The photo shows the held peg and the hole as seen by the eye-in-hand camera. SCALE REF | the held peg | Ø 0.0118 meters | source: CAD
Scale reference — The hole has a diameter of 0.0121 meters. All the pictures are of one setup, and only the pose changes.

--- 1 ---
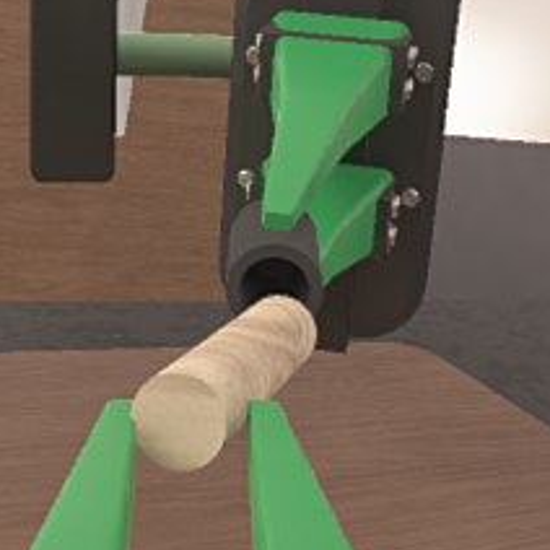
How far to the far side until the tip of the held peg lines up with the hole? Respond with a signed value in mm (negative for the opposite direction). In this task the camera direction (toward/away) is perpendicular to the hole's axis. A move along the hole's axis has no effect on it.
-2.3

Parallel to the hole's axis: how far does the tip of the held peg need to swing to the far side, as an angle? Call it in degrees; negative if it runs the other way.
-13

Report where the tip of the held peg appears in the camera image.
(280, 332)

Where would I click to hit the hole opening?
(274, 290)

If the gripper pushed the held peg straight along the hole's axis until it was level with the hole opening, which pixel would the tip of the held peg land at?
(279, 302)

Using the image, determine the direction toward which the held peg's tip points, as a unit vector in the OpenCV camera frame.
[0.26, -0.07, 0.96]

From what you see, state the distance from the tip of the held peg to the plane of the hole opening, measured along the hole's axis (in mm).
12.0 mm

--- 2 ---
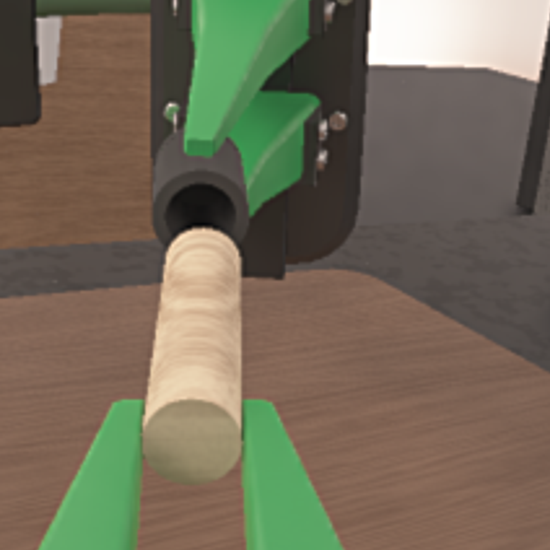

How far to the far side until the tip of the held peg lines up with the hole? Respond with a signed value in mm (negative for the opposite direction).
-2.4

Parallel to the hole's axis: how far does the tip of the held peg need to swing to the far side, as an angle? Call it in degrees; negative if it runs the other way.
0

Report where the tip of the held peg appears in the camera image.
(203, 263)

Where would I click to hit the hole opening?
(200, 216)

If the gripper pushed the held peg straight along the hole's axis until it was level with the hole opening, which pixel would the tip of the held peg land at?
(201, 229)

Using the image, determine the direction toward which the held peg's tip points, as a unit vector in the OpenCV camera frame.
[-0.01, -0.34, 0.94]

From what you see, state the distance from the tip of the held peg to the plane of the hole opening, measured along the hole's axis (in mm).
13.8 mm
